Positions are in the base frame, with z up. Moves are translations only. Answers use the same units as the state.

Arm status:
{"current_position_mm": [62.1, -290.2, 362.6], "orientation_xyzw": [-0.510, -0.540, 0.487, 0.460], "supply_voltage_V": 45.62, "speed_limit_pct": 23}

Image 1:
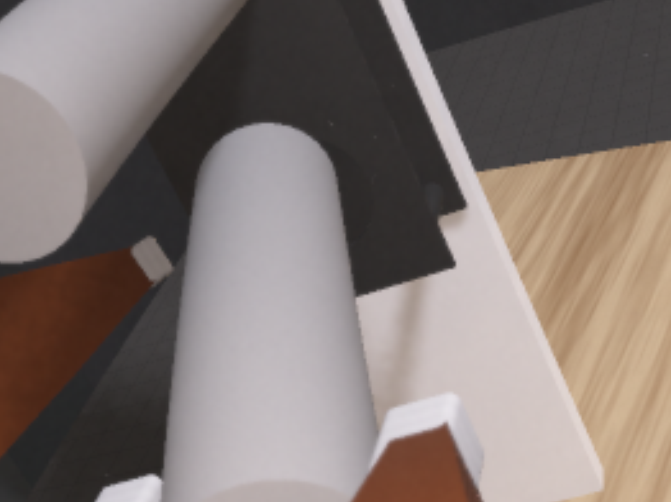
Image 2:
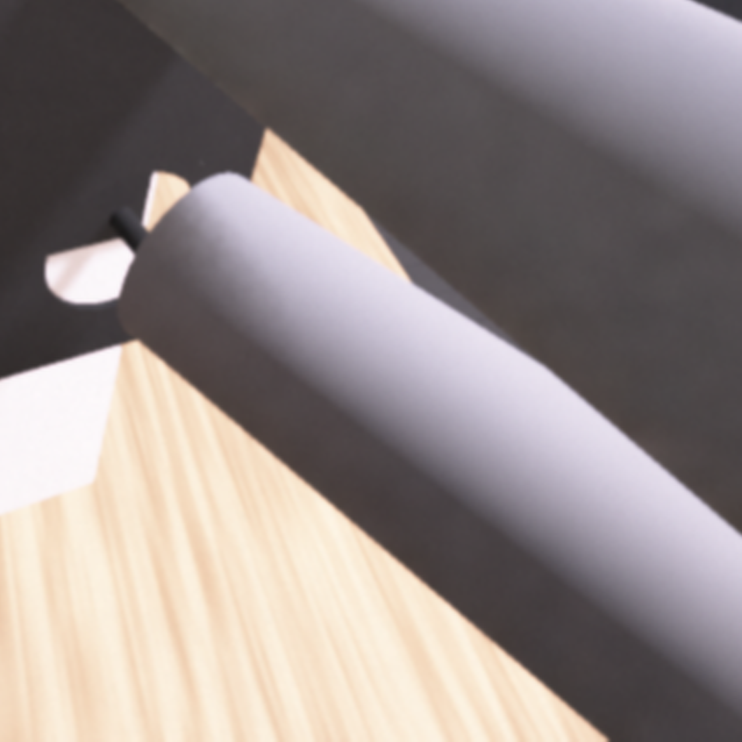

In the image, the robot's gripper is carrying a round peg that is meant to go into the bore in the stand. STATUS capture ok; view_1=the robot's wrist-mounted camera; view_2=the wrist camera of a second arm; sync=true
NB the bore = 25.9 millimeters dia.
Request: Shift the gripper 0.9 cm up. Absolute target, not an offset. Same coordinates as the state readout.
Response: [62.1, -290.2, 371.6]
